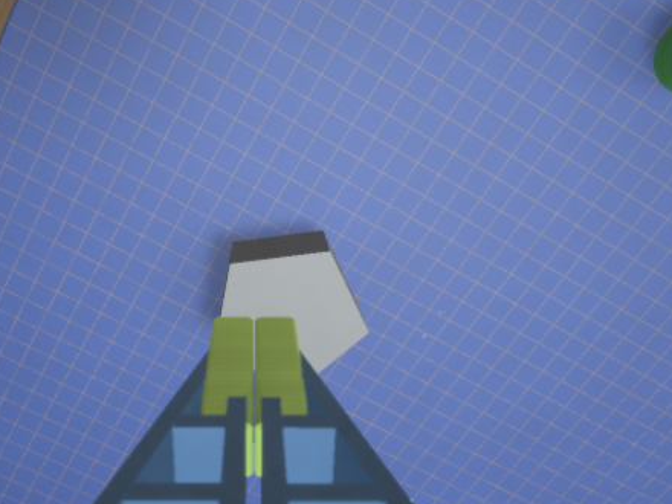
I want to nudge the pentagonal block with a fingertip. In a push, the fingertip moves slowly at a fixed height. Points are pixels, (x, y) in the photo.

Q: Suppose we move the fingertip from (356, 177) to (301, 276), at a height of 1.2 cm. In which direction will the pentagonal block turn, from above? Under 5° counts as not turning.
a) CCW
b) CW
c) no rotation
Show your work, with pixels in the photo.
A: In the photo, it goes mostly down.
The center of mass is at (286, 305).
The push's line passes through the center of mass.
Pushing down, through the center of mass, slides it with almost no turn.
Answer: c
